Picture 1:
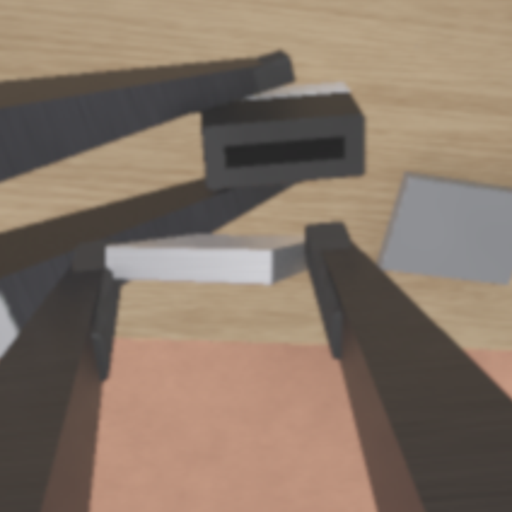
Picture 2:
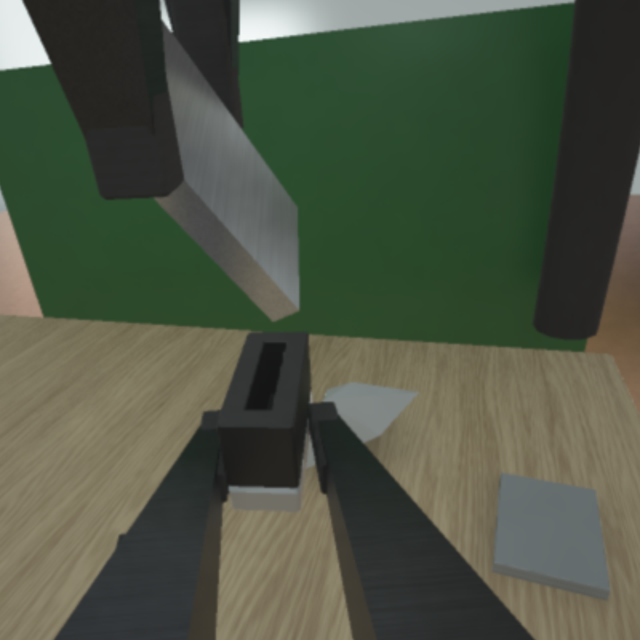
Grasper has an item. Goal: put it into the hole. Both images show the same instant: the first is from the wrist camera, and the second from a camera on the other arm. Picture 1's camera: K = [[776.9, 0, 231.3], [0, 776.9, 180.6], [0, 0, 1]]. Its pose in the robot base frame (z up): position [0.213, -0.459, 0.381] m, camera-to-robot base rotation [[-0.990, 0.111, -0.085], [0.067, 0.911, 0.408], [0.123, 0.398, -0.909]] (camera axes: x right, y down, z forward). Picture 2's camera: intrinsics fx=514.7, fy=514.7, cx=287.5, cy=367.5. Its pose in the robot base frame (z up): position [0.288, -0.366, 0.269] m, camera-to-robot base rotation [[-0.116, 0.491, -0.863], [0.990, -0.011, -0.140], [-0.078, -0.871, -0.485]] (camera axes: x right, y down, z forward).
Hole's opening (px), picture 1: x=284, y=152
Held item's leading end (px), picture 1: x=261, y=248
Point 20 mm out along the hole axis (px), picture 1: x=295, y=188
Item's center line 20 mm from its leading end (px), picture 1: x=230, y=254
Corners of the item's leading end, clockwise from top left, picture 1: x=198, y=234, x=328, y=236, x=328, y=262, x=198, y=259
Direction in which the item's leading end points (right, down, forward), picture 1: [0.32, 0.02, 0.95]
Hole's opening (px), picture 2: x=267, y=372
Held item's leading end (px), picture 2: x=286, y=260
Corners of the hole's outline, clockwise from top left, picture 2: x=264, y=341, x=286, y=341, x=271, y=409, x=244, y=409
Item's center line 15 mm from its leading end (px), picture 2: x=239, y=202
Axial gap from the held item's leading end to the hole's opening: 31.1 mm
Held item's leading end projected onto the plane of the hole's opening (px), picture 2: x=297, y=394
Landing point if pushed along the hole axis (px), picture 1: x=250, y=185
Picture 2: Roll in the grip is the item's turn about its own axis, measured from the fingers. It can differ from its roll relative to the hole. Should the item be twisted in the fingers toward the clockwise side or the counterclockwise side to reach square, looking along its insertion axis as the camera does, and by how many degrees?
the counterclockwise side, 5 degrees
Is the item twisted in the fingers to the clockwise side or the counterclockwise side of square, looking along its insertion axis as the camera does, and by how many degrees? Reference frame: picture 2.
the clockwise side, 5 degrees
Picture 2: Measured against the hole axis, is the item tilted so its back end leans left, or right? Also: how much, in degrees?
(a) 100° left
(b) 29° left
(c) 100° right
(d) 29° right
b
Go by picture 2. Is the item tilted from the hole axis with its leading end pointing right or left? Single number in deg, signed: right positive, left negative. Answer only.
+29
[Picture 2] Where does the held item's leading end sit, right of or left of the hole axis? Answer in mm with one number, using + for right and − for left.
+6.2
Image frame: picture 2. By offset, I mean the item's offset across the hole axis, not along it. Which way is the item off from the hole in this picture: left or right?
right
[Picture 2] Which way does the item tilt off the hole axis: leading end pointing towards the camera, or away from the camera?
Away
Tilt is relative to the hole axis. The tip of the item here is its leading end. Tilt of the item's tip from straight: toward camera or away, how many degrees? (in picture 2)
Away, 17°
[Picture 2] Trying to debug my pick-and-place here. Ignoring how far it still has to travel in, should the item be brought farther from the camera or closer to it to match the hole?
Farther
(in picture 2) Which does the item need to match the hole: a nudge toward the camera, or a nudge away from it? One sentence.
It needs a nudge away from the camera.
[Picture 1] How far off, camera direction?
6.3 mm too far from the camera.
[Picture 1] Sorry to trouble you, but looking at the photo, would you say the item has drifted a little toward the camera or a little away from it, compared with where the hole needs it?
away
